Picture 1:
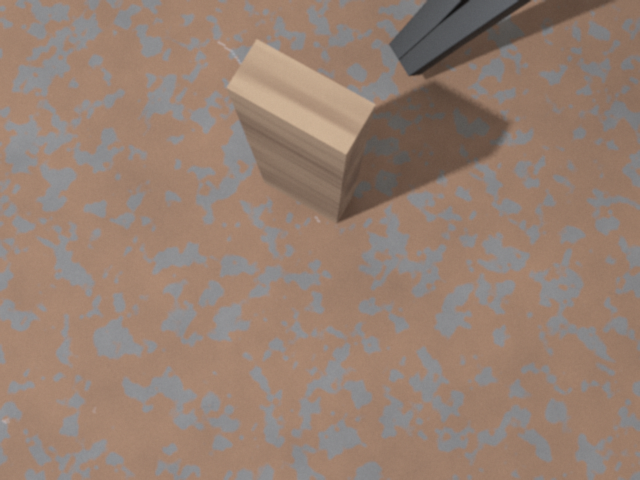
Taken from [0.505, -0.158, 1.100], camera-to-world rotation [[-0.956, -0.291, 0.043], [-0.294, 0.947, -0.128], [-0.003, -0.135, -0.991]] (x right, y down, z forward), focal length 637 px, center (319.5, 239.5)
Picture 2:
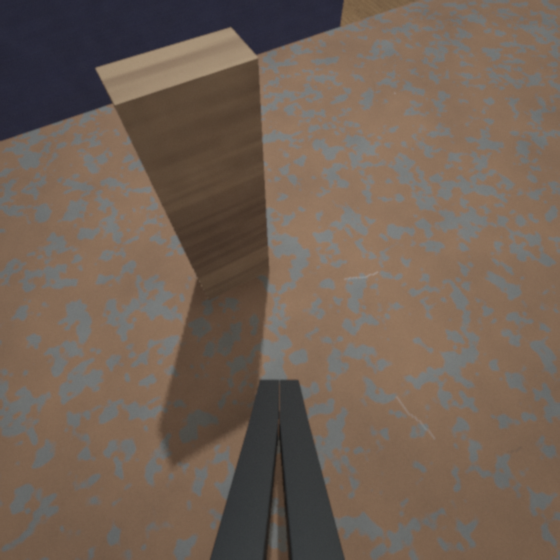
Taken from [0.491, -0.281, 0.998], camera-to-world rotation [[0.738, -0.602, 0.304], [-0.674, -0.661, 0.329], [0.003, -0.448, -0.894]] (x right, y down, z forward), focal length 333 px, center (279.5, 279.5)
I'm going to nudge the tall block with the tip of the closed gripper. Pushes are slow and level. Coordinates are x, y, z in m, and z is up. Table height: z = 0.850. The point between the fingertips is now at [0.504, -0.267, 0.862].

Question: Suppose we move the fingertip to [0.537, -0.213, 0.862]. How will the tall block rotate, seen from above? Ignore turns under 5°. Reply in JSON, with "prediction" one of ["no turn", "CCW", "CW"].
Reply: {"prediction": "CCW"}

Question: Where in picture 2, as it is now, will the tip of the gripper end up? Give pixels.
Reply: [253, 254]

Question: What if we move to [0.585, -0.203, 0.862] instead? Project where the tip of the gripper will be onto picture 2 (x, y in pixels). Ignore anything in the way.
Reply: [310, 189]

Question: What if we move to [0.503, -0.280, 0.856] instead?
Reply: [300, 420]
